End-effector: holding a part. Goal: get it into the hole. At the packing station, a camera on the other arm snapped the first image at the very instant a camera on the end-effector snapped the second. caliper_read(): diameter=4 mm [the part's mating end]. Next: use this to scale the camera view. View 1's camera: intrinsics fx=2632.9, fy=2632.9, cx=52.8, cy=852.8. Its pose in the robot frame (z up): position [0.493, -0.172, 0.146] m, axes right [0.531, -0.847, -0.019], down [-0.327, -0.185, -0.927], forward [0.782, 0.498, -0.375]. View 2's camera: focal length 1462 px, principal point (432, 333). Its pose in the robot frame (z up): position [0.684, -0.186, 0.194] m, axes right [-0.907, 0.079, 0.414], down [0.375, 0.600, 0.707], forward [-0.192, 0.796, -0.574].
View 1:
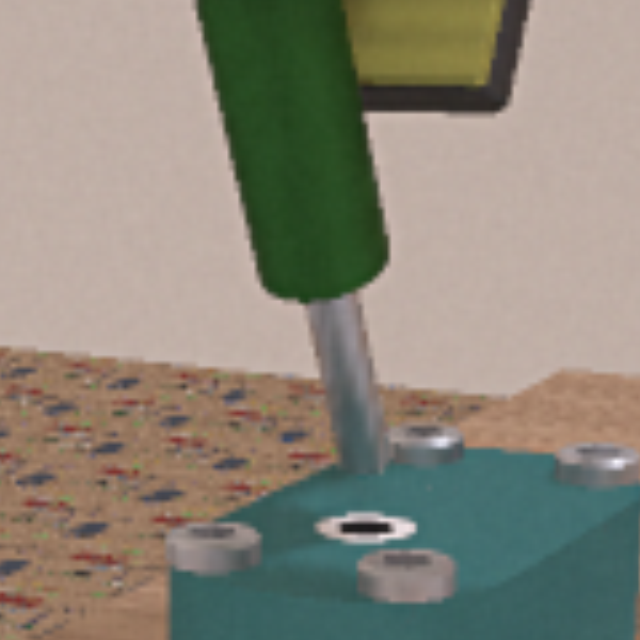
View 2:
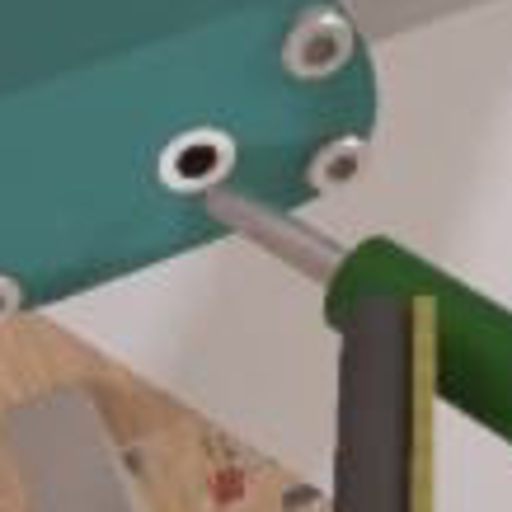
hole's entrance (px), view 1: (365, 528)
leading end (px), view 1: (366, 464)
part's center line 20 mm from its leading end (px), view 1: (319, 239)
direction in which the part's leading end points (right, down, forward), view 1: [0.25, 0.69, 0.68]
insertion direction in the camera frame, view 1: [0.02, 0.93, 0.38]
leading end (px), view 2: (216, 193)
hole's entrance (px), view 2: (197, 160)
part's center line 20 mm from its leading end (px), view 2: (376, 293)
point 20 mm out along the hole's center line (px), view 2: (270, 307)
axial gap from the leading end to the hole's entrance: 5 mm
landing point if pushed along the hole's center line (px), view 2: (198, 159)
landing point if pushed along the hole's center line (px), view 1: (365, 529)

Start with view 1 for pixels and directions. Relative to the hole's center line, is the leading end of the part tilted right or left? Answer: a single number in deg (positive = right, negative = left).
+11

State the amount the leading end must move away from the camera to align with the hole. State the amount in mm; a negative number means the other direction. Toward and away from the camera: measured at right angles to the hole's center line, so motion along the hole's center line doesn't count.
0

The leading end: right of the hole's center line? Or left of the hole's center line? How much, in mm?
0 mm

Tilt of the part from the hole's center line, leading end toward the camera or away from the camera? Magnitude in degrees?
23° away
